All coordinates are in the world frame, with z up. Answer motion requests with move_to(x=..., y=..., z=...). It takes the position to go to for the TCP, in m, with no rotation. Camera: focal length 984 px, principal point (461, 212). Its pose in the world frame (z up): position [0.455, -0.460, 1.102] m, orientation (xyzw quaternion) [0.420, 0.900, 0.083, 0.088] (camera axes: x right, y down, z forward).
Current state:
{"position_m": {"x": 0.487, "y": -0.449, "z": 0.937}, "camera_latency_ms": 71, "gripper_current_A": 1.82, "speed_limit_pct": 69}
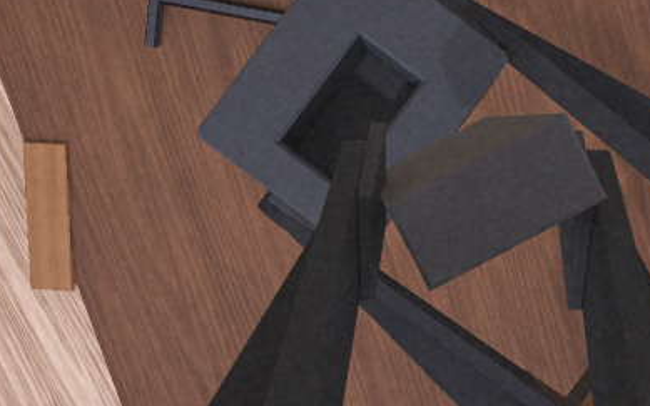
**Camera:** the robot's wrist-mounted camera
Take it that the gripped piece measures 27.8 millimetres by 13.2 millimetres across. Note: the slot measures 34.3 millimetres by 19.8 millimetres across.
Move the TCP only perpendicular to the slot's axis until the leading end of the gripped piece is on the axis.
move_to(x=0.489, y=-0.477, z=0.937)
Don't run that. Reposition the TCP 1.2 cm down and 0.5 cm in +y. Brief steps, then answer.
Now at {"x": 0.487, "y": -0.449, "z": 0.937}
Move by {"x": 0.000, "y": 0.005, "z": -0.012}
x: 0.487 + 0.000 = 0.487
y: -0.449 + 0.005 = -0.444
z: 0.937 - 0.012 = 0.925
=> move_to(x=0.487, y=-0.444, z=0.925)
